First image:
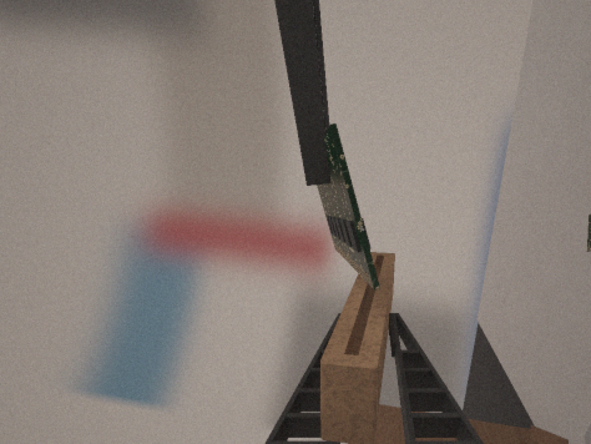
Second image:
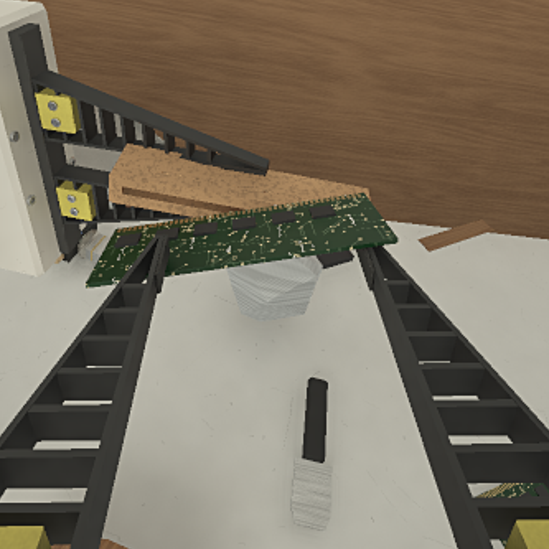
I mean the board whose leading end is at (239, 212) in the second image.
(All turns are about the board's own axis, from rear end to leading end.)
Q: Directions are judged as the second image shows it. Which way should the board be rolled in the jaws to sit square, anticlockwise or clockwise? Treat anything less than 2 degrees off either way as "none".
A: Clockwise
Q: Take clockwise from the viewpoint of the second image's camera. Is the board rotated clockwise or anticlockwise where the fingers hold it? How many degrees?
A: Anticlockwise, 8 degrees
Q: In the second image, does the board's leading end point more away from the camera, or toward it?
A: Away
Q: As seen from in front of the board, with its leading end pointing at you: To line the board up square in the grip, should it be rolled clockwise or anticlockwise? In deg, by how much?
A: Anticlockwise, 8 degrees
